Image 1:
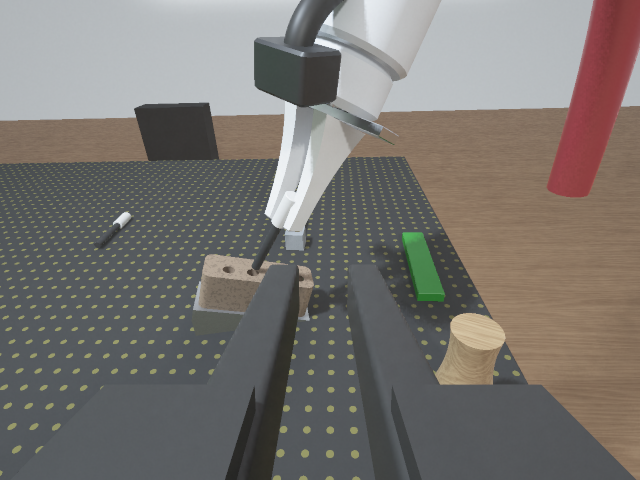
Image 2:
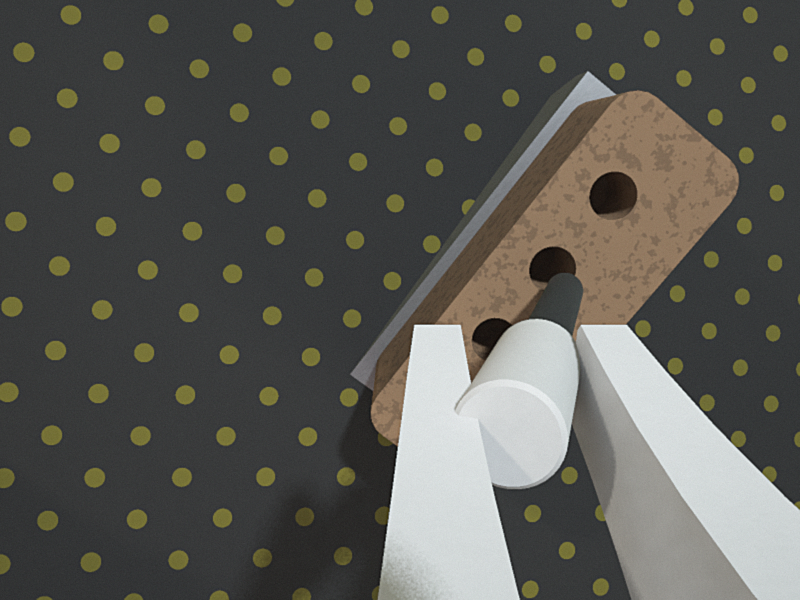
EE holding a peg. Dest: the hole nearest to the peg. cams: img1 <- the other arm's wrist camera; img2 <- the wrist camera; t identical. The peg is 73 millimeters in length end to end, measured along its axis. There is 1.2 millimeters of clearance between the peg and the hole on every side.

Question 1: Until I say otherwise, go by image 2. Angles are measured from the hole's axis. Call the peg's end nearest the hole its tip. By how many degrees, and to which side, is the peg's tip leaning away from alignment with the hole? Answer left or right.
17.2 degrees, right
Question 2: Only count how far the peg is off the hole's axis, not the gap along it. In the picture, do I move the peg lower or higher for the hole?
Move it higher in the picture.
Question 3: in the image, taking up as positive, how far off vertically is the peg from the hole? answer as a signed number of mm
-3.5 mm
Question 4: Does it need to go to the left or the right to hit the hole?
left
